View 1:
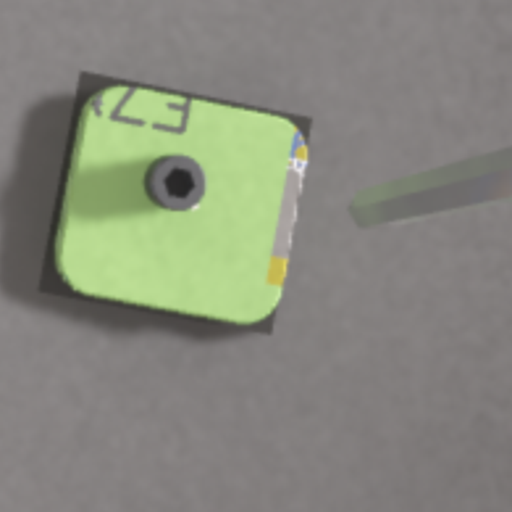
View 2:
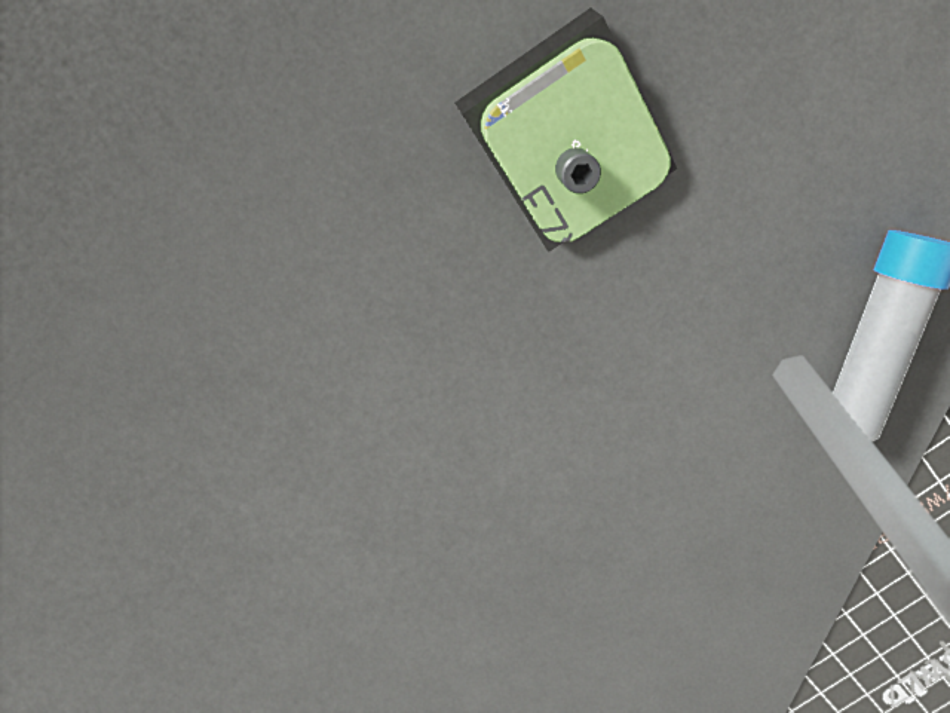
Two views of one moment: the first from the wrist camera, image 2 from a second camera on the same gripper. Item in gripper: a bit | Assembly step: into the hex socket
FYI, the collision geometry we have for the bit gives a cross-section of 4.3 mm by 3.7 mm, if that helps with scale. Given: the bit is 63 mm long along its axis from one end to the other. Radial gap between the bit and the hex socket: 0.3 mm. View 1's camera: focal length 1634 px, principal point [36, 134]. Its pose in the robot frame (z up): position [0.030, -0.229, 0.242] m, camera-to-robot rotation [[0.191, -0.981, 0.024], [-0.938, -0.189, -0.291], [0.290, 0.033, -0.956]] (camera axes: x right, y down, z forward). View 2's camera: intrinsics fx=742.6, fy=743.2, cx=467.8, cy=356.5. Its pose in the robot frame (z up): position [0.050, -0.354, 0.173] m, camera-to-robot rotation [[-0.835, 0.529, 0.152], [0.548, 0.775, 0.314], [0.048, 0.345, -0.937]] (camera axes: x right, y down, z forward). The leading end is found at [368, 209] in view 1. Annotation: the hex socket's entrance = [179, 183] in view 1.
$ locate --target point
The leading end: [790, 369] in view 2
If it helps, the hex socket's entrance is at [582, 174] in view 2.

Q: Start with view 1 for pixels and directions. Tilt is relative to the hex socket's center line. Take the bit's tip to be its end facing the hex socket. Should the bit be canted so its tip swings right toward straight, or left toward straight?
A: Left

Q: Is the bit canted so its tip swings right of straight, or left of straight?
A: Right

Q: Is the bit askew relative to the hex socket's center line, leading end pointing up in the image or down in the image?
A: down

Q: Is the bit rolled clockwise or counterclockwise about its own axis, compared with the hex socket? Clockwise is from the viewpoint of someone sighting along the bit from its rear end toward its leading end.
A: counterclockwise

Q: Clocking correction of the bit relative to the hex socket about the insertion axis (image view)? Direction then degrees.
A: CW 10 deg

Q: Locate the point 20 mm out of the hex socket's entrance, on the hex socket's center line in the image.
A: [211, 187]

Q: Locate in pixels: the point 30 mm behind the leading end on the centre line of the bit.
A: [478, 183]

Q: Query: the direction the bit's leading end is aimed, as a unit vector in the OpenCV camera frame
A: [-0.09, 0.12, 0.99]

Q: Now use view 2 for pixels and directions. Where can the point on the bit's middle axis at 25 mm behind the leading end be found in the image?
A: [921, 543]

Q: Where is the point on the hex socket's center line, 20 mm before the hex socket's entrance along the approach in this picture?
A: [611, 201]

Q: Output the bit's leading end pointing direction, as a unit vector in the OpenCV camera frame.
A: [-0.08, -0.56, 0.82]

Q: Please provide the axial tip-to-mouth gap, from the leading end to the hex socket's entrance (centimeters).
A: 8.5 cm

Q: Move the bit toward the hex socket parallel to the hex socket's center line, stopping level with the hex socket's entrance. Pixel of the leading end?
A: [582, 174]

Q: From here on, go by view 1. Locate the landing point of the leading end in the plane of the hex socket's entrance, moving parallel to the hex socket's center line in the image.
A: [179, 183]

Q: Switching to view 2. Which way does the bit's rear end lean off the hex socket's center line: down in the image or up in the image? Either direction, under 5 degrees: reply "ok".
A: down

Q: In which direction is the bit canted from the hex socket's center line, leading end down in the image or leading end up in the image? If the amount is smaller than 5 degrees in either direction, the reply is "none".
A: up
